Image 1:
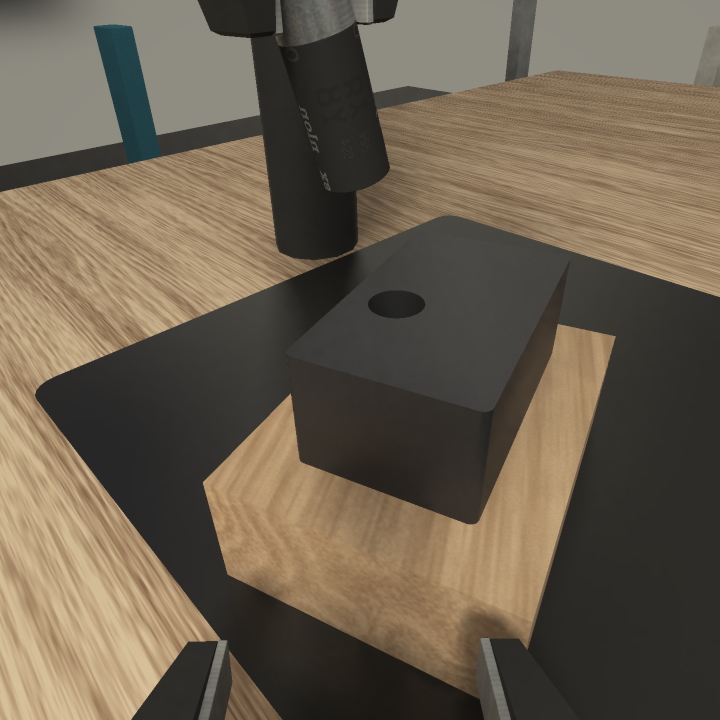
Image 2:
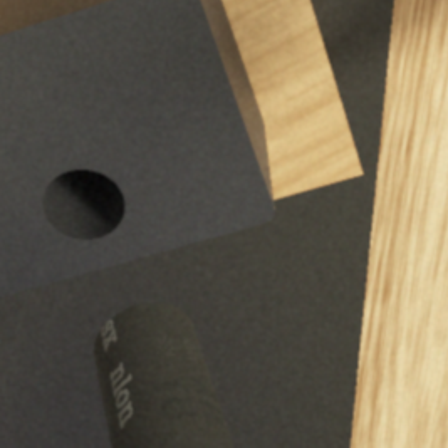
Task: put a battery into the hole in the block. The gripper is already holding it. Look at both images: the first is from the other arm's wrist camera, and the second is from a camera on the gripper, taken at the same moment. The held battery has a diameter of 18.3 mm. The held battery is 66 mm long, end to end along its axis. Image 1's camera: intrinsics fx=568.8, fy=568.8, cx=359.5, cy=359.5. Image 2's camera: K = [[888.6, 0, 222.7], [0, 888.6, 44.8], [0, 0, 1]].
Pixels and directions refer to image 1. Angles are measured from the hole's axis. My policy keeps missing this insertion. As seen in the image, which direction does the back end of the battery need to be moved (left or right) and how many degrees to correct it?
Right, 13 degrees

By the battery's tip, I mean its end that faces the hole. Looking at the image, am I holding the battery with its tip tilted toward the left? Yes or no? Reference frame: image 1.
No

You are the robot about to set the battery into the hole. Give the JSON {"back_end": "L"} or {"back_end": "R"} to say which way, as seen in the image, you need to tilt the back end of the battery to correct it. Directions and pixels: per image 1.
{"back_end": "R"}

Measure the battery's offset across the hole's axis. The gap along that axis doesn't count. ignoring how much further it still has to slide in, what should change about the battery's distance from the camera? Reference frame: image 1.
make it farther

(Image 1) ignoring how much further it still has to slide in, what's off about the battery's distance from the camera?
it's too close

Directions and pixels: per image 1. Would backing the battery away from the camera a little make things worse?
No

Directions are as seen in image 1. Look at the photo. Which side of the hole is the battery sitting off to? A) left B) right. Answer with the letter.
A

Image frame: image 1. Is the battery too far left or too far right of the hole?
left

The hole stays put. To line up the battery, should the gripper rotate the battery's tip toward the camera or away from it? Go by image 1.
Rotate the tip 8° toward the camera.
